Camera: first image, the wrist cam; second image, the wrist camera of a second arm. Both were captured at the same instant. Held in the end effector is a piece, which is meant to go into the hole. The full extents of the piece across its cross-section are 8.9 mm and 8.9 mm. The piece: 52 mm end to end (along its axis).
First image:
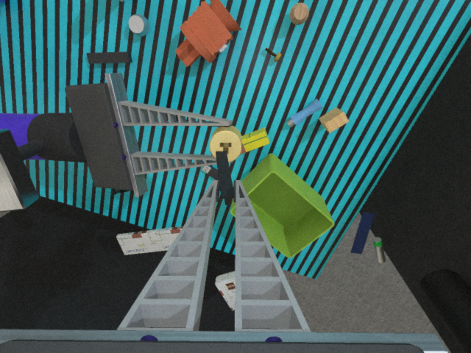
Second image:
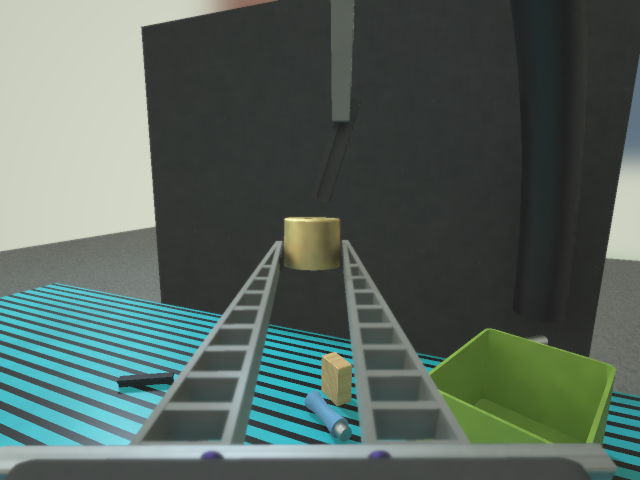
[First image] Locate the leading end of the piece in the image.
(221, 155)

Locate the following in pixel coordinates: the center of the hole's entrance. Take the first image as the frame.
(225, 148)

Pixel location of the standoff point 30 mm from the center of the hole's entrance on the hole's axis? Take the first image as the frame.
(224, 160)

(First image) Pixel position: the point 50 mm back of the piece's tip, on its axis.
(227, 198)

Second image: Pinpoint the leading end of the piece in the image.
(320, 199)

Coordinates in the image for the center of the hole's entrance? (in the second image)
(314, 218)

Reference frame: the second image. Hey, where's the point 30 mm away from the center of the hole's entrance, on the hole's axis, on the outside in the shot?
(315, 157)

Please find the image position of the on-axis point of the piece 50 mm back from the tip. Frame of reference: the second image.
(350, 103)

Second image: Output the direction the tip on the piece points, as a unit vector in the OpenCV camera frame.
[-0.30, 0.95, -0.01]

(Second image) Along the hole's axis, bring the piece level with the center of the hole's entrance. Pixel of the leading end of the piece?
(320, 218)

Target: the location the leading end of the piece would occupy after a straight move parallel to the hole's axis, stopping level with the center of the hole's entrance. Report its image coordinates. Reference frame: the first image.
(221, 151)

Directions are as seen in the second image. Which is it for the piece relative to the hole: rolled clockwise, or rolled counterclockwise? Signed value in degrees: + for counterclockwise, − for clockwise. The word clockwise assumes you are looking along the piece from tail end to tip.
0.0

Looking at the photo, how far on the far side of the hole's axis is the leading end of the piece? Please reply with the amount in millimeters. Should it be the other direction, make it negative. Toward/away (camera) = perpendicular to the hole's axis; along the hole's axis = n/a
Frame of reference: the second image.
-3.7

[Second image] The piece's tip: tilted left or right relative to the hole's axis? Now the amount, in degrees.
Left, 16.8°

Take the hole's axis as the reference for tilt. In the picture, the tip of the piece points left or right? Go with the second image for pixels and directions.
left

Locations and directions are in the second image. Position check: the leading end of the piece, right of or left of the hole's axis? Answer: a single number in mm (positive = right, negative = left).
2.7

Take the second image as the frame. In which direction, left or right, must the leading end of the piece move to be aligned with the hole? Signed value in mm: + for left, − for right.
2.7

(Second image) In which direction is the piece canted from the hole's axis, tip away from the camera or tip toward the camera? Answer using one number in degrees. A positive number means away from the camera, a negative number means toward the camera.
-6.5

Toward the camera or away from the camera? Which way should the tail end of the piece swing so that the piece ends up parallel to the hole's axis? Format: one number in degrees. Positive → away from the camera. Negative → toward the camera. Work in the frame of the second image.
-6.5

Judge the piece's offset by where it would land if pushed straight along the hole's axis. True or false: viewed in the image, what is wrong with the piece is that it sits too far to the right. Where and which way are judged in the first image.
False

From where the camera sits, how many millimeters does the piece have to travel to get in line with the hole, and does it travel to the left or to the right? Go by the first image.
2.9 mm, to the right
